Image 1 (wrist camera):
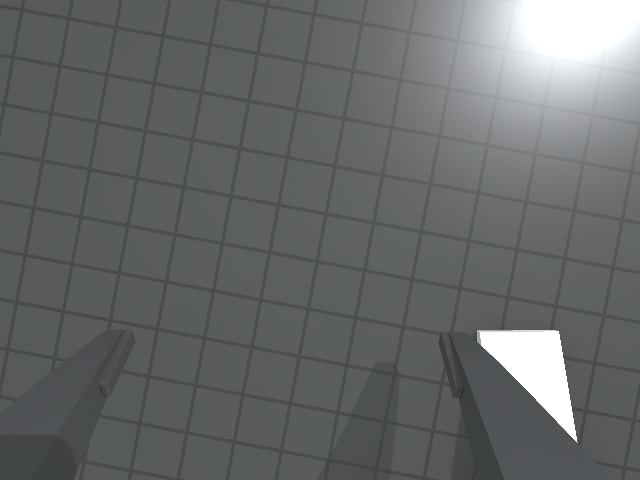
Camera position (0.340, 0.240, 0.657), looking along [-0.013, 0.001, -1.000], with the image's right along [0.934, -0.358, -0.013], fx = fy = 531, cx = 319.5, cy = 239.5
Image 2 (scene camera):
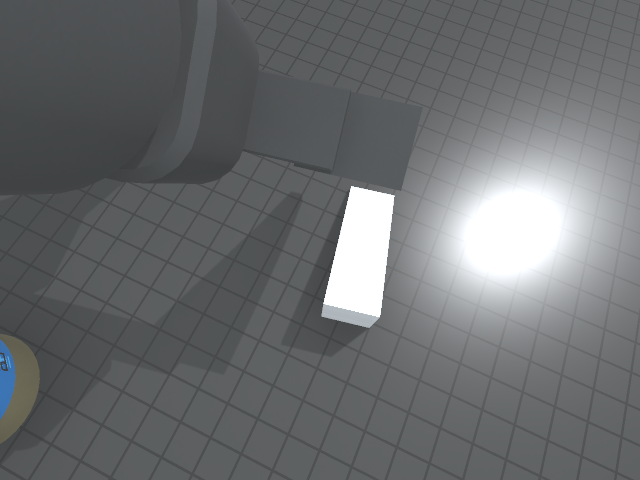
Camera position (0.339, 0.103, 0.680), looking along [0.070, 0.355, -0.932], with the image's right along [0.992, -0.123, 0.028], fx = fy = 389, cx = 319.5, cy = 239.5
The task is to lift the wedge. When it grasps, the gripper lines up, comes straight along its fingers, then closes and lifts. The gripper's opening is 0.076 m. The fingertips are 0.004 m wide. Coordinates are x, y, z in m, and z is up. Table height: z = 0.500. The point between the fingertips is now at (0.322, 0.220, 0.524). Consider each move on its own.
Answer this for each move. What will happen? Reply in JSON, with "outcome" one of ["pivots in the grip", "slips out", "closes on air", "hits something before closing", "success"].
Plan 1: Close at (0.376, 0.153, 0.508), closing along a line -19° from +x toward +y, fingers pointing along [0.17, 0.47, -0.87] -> {"outcome": "success"}
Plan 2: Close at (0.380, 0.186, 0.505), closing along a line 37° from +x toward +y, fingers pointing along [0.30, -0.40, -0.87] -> {"outcome": "slips out"}
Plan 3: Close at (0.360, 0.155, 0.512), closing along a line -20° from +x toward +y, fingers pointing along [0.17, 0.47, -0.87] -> {"outcome": "success"}
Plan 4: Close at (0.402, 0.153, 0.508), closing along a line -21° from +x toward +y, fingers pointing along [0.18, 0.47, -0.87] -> {"outcome": "hits something before closing"}
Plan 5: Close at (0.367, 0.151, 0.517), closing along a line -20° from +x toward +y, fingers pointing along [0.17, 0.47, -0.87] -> {"outcome": "success"}
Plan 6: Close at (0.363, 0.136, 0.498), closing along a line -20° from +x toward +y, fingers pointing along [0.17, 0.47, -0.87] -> {"outcome": "hits something before closing"}
